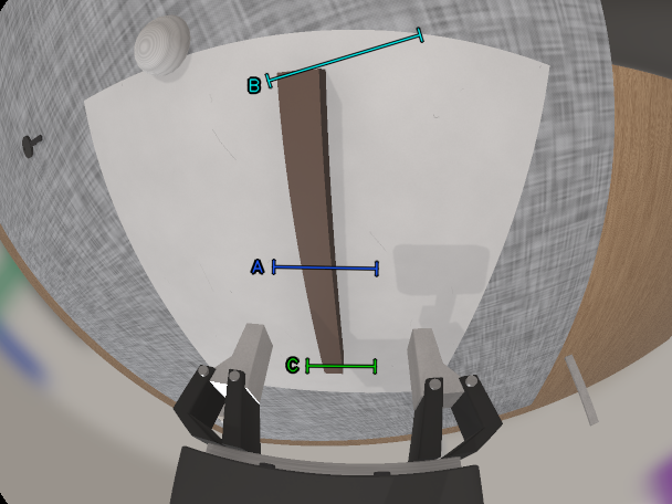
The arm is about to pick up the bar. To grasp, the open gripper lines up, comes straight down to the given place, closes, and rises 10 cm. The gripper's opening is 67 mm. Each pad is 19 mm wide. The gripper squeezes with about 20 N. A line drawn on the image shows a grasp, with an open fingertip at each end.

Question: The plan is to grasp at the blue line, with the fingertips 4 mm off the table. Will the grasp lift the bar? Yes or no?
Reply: Yes
